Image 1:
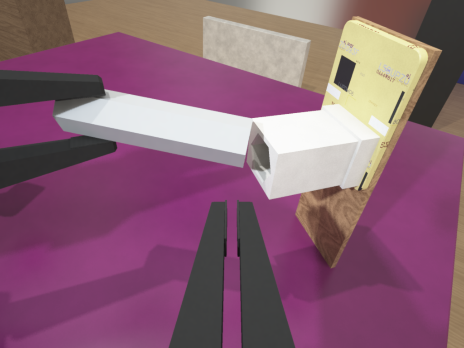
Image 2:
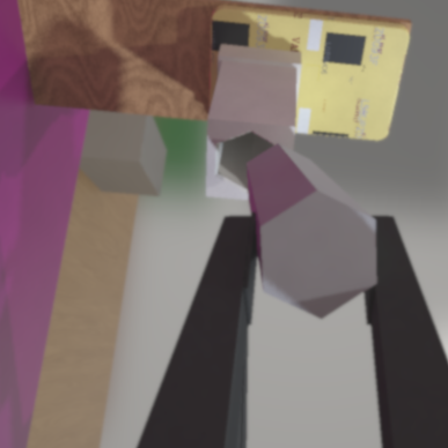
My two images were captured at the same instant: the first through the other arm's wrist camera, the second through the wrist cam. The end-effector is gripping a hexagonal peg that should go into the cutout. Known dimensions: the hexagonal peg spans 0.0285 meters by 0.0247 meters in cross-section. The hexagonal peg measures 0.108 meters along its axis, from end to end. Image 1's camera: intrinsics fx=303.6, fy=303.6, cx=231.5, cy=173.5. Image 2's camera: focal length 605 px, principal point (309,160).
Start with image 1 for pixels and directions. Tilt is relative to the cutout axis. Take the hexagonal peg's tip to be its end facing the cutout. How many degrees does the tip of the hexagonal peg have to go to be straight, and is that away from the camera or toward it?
21°, away from the camera

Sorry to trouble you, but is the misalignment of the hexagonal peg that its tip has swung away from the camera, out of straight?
No

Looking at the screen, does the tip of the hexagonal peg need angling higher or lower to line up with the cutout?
Higher

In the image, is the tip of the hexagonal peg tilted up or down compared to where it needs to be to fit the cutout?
down

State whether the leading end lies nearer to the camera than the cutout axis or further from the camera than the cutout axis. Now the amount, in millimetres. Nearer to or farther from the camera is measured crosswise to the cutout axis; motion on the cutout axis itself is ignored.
7.6 mm nearer

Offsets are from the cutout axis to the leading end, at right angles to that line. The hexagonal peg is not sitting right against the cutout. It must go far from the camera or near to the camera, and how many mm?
Far from the camera, by 7.6 mm.

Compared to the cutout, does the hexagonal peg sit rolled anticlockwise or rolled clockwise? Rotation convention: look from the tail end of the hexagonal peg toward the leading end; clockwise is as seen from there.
anticlockwise

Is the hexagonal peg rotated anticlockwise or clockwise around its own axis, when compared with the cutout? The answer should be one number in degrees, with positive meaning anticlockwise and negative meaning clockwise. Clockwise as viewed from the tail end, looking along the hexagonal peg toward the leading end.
+7

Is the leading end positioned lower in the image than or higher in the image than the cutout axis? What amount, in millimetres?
9.8 mm higher
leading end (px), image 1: (247,143)
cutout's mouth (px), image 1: (260,158)
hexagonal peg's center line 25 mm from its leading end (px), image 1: (205,134)
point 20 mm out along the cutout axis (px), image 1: (229,163)
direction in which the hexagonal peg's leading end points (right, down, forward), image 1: [0.98, 0.20, -0.04]
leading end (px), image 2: (279,179)
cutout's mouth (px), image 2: (249,163)
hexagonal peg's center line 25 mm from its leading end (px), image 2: (285,190)
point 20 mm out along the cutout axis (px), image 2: (245,193)
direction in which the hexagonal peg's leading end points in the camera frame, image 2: [-0.13, -0.12, 0.98]
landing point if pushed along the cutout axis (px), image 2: (280,165)
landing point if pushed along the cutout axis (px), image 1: (262,141)

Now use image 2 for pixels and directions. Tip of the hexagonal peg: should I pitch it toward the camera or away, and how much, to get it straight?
Toward, 28°

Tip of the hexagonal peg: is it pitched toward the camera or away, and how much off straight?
Away, 28°
